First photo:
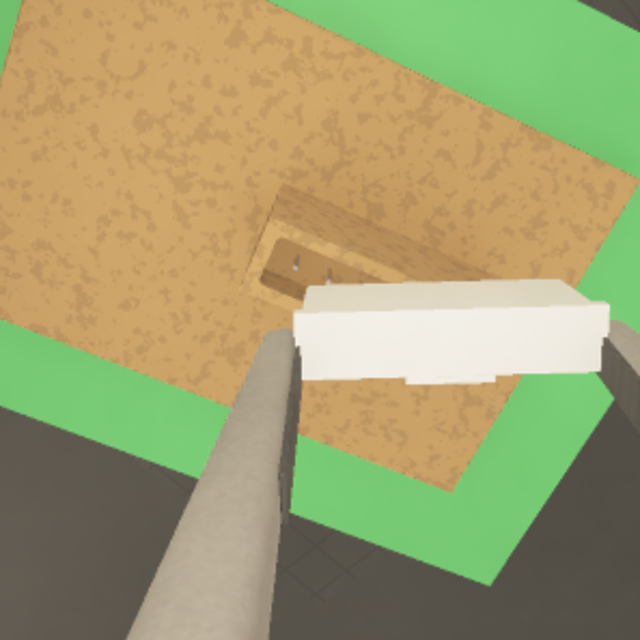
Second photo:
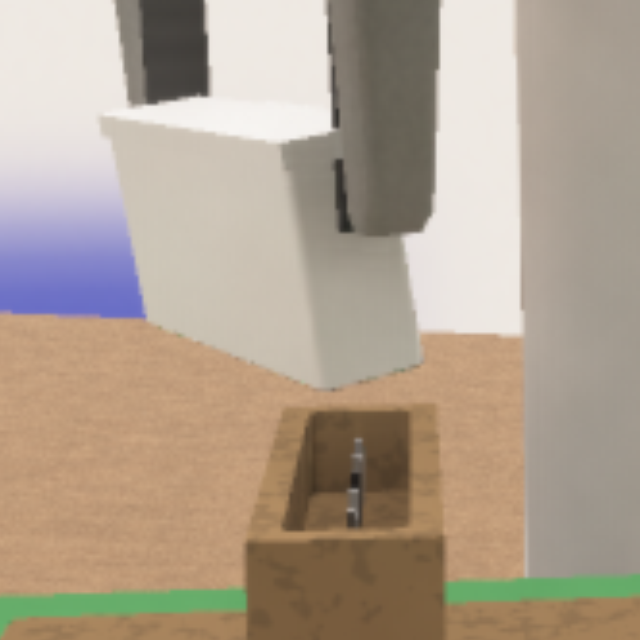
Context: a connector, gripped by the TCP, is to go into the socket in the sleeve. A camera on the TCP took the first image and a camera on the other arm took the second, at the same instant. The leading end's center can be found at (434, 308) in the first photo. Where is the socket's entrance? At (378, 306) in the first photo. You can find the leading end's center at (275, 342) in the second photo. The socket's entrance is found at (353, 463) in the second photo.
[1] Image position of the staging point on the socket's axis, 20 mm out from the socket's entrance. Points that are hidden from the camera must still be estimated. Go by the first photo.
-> (383, 360)

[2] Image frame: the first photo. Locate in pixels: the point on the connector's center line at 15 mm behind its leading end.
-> (447, 335)

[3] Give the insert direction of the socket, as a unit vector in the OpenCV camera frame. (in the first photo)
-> [0.00, -0.37, 0.93]

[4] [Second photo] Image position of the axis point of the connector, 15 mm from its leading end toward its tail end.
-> (241, 161)

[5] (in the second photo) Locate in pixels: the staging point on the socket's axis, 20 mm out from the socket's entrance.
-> (348, 212)

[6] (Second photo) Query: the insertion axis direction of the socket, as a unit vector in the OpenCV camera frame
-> [-0.01, 0.98, 0.18]

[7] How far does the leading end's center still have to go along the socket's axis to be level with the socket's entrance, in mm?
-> 9 mm

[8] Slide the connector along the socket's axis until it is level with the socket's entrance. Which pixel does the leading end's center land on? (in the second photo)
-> (278, 447)

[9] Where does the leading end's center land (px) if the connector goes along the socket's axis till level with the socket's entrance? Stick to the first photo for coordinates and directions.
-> (428, 288)

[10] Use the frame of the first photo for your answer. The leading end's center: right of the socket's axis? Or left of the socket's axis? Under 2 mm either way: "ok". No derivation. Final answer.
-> right

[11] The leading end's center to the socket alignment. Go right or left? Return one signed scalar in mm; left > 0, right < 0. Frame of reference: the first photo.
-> 9

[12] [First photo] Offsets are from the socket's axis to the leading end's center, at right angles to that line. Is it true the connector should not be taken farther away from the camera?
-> No

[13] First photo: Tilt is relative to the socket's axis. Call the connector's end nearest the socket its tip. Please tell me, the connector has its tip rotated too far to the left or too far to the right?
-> Too far to the left.

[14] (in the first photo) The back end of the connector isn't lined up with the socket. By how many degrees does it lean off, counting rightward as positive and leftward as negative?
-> +2°

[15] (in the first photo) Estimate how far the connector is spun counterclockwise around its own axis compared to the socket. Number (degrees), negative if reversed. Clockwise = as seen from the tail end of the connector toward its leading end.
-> 26

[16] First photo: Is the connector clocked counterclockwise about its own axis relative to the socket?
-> yes

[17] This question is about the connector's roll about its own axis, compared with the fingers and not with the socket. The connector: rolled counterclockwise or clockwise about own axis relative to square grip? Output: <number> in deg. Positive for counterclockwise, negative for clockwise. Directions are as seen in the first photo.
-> 0

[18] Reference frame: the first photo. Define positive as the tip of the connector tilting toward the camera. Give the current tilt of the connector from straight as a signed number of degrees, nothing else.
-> -9

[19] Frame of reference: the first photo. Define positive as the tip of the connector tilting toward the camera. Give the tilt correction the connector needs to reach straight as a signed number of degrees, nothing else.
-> 9
